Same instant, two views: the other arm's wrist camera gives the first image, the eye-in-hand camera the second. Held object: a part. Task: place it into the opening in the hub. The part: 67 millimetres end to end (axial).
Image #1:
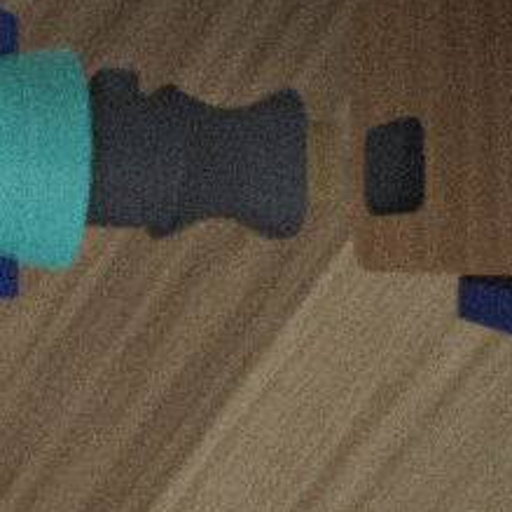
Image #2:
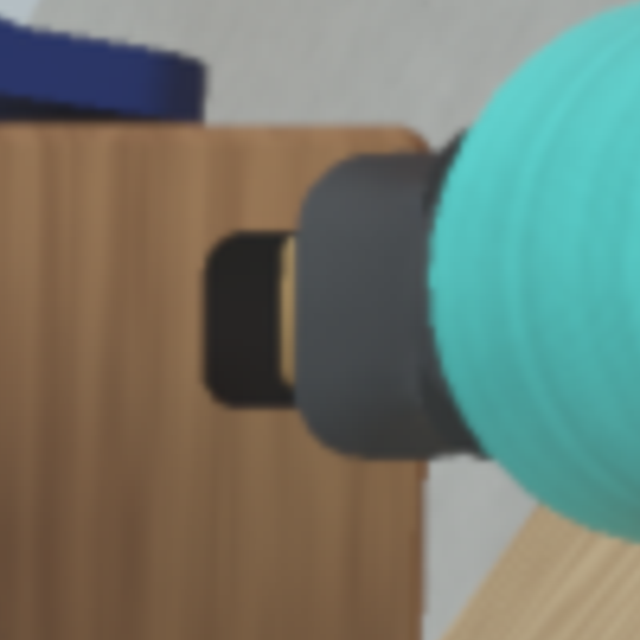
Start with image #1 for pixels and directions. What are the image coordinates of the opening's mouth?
(392,167)
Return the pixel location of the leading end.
(320,166)
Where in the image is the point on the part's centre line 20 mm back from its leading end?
(179,162)
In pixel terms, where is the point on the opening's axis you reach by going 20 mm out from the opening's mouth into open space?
(255,164)
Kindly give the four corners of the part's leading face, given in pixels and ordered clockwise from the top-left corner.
(299,133), (342,121), (344,201), (300,207)
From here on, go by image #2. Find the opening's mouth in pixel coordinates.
(290,320)
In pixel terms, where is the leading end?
(359,312)
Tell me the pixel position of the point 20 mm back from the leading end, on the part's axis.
(519,292)
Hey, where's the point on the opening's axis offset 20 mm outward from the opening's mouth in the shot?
(429,303)
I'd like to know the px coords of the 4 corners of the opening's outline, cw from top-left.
(206,233), (377,233), (374,406), (203,407)
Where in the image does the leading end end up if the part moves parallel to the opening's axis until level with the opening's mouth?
(290,320)
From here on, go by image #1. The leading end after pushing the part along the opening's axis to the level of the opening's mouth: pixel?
(392,167)
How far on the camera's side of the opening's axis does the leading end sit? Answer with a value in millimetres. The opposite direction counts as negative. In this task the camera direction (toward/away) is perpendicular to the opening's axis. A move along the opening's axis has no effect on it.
0.0
